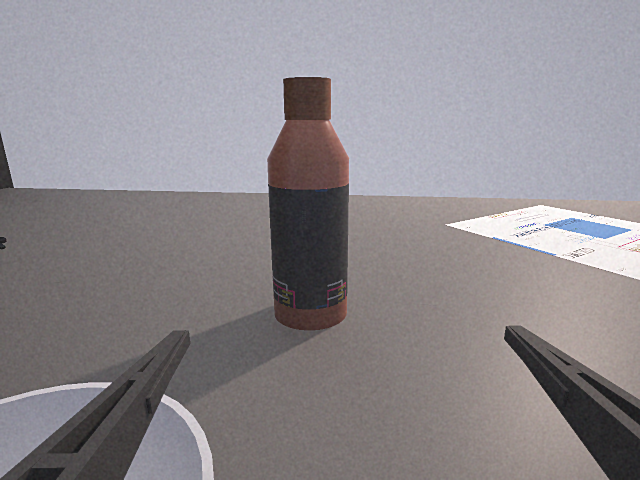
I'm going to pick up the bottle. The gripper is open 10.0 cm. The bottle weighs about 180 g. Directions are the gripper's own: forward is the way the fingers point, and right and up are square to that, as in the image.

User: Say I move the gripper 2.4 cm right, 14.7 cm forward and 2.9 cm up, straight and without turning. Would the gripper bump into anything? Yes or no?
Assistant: Yes

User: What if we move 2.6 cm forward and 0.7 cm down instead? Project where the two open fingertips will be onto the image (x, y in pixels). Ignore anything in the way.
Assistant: [212, 316] and [471, 312]

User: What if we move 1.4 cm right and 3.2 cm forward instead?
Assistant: [249, 293] and [501, 289]
